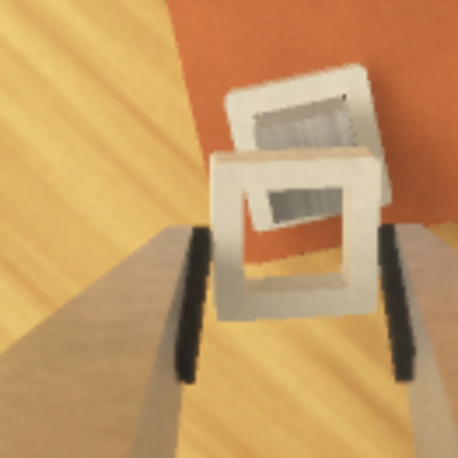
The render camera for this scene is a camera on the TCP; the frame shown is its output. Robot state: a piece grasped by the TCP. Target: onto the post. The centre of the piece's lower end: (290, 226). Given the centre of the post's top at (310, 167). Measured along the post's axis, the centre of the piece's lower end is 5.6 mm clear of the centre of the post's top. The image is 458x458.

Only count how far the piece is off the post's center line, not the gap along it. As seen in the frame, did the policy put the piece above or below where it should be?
Below

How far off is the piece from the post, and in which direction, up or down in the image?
8 mm down

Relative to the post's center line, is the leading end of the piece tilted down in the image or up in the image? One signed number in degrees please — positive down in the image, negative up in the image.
-4

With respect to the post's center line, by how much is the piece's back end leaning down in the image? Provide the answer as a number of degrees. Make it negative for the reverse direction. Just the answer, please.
+4

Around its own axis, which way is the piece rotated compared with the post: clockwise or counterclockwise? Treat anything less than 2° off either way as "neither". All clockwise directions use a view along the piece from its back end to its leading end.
Clockwise

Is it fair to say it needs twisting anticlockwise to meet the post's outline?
Yes

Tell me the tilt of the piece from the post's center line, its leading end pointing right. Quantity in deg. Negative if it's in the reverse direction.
-8

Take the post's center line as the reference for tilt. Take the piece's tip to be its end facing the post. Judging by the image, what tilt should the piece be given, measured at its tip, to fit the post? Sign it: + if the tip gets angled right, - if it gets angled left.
8°
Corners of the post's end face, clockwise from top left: (252, 131), (348, 110), (368, 203), (273, 224)
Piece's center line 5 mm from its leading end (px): (295, 237)
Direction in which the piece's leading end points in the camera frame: [-0.14, -0.22, 0.97]
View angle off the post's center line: 11°
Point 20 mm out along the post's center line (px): (313, 196)
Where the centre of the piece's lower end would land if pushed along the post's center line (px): (290, 217)
